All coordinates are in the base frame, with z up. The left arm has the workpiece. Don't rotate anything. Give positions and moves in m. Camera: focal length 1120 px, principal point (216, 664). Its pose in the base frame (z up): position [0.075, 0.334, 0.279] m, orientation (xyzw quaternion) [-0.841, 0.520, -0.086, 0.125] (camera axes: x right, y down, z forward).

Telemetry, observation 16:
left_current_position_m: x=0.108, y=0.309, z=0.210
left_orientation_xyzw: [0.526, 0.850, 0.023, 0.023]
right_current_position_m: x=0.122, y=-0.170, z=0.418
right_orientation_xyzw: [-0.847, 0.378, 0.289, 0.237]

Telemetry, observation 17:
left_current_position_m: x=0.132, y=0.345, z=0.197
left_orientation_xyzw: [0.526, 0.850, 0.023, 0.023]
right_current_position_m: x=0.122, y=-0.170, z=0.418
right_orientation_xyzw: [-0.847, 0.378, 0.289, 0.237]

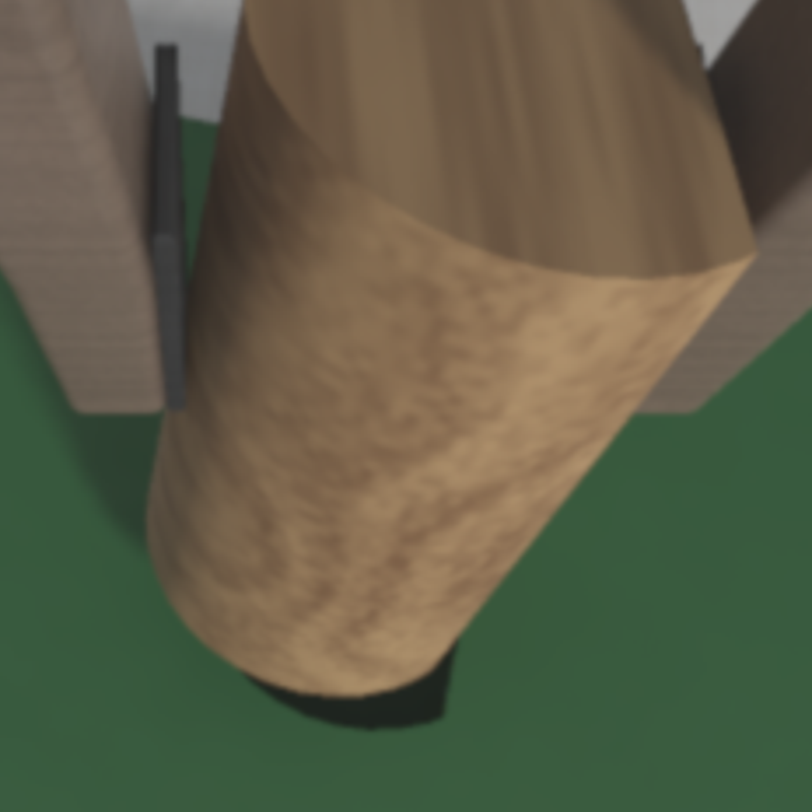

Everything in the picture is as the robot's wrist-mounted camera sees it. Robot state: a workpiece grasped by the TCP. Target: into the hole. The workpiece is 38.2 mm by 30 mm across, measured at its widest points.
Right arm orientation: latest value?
[-0.847, 0.378, 0.289, 0.237]
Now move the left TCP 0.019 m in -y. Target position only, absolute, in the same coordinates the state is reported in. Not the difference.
x=0.132, y=0.326, z=0.197
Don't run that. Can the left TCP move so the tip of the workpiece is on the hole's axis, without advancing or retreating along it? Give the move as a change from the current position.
x=0.001, y=-0.006, z=0.000
